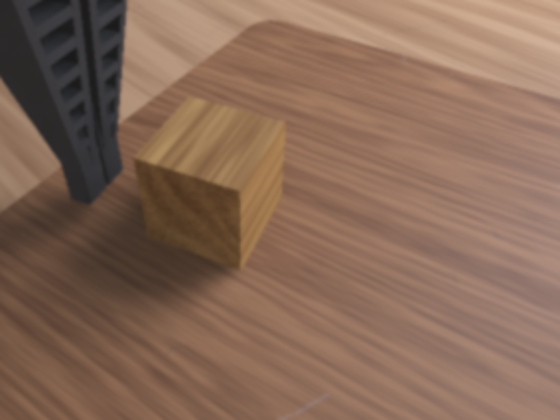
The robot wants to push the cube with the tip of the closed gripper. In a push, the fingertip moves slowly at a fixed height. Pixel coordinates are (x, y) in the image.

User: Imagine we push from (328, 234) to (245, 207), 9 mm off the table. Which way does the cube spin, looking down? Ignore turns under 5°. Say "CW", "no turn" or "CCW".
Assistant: no turn

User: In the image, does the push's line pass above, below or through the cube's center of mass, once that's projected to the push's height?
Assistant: Through it

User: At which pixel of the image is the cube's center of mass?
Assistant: (214, 180)

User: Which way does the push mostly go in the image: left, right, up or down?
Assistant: left
